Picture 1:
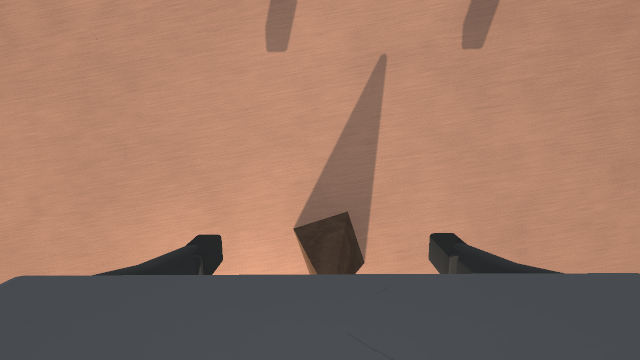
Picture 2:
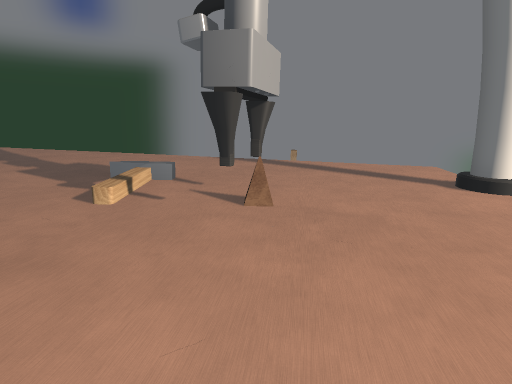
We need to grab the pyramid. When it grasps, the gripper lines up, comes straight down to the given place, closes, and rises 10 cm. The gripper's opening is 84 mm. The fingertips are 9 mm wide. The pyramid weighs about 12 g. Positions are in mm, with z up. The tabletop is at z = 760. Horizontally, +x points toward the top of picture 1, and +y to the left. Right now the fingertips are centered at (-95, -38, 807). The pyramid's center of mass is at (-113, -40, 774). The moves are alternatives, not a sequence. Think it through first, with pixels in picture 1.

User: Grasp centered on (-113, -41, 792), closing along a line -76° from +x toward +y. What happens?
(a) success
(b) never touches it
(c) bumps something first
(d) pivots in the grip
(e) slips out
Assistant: Open fingertips: (244, 292) and (419, 252)
Their height above the table: 32 mm
Way in: clear.
The fingers overlap it by 20 mm from their tips.
Width at the pads: 13 mm
Once gripped, the pads press on it about 15° from head-on.
Weight: about 12 g
Center of mass: (329, 256), 0 mm horizontally from the middle of where it's gripped
The pads can hold that.
Answer: a

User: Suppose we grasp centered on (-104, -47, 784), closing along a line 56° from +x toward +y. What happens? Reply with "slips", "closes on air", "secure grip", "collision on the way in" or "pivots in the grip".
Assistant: Open fingertips: (270, 200) and (413, 292)
Their height above the table: 24 mm
Way in: clear.
The fingers overlap it by 14 mm from their tips.
They meet a corner or a slope.
That's too steep for friction to hold.
Answer: slips

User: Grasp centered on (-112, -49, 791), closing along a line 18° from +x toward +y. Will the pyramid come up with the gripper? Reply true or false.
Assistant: Open fingertips: (320, 185) and (374, 345)
Their height above the table: 31 mm
Way in: clear.
The fingers overlap it by 10 mm from their tips.
Width at the pads: 13 mm
Once gripped, the pads press on it about 15° from head-on.
Weight: about 12 g
Center of mass: (329, 256), 5 mm horizontally from the middle of where it's gripped
The pads can hold that.
Answer: true

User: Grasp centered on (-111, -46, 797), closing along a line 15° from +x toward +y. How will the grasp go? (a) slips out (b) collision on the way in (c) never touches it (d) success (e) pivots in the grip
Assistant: Open fingertips: (318, 185) and (363, 354)
Their height above the table: 37 mm
Way in: clear.
The fingers overlap it by 14 mm from their tips.
Width at the pads: 10 mm
Once gripped, the pads press on it about 15° from head-on.
Weight: about 12 g
Center of mass: (329, 256), 3 mm horizontally from the middle of where it's gripped
The pads can hold that.
Answer: d

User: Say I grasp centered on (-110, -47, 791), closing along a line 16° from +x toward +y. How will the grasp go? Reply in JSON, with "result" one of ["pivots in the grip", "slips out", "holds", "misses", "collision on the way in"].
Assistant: Open fingertips: (319, 179) and (365, 342)
Their height above the table: 31 mm
Way in: clear.
The fingers overlap it by 17 mm from their tips.
Width at the pads: 14 mm
Once gripped, the pads press on it about 15° from head-on.
Weight: about 12 g
Center of mass: (329, 256), 5 mm horizontally from the middle of where it's gripped
The pads can hold that.
Answer: {"result": "holds"}
